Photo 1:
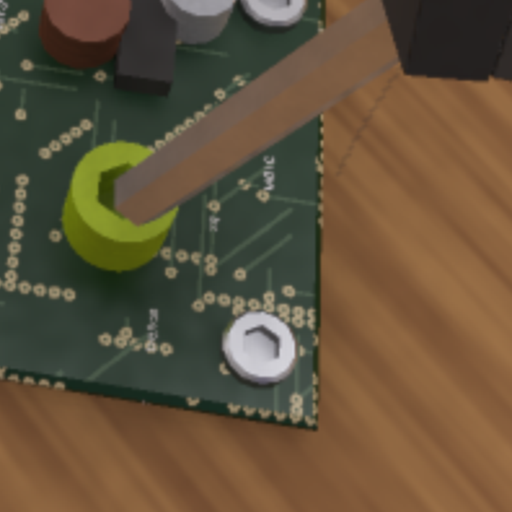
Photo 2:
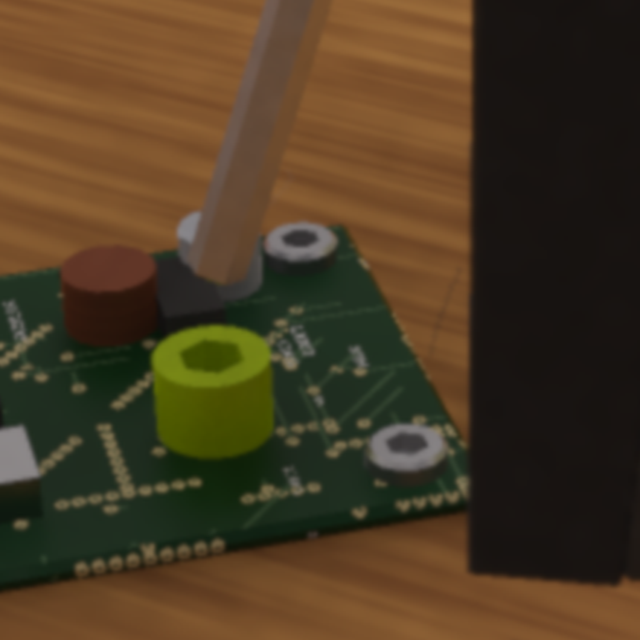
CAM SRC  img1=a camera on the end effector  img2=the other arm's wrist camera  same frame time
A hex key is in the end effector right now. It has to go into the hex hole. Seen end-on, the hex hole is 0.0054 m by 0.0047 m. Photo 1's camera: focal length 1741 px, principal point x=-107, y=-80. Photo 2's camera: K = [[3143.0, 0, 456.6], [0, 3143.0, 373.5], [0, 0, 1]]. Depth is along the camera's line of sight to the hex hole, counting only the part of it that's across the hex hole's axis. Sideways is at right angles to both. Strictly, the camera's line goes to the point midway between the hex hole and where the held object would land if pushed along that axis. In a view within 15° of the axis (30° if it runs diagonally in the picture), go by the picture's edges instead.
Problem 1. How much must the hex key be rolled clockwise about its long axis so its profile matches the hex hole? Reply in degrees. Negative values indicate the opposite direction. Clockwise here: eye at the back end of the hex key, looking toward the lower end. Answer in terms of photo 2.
+5
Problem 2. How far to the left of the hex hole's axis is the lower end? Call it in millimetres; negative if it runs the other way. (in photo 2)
-0.6
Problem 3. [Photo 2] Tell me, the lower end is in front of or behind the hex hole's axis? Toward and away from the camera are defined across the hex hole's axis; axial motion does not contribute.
in front
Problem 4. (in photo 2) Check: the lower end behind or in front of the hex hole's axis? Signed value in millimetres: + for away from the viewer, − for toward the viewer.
-5.6
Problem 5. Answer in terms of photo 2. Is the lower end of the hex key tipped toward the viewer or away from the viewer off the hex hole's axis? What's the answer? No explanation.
toward
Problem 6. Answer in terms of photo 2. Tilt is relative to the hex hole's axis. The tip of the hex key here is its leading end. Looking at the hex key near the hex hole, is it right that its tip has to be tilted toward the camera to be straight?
No
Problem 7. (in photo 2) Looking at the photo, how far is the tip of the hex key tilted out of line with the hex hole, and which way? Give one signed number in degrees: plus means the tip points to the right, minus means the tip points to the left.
-19°
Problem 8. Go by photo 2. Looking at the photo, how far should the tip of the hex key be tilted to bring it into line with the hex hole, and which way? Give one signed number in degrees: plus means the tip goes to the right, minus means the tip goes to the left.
19°
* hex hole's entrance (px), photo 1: x=125, y=191
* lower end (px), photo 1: x=135, y=200
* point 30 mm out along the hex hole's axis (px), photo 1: x=190, y=17
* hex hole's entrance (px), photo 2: x=211, y=356
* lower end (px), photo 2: x=214, y=272
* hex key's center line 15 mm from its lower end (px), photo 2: x=270, y=94
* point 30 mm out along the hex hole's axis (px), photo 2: x=190, y=4
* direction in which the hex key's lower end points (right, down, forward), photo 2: [-0.30, 0.85, 0.43]
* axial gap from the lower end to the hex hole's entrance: 10.6 mm
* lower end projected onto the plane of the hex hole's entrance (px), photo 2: x=222, y=393
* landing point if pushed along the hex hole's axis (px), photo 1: x=115, y=251
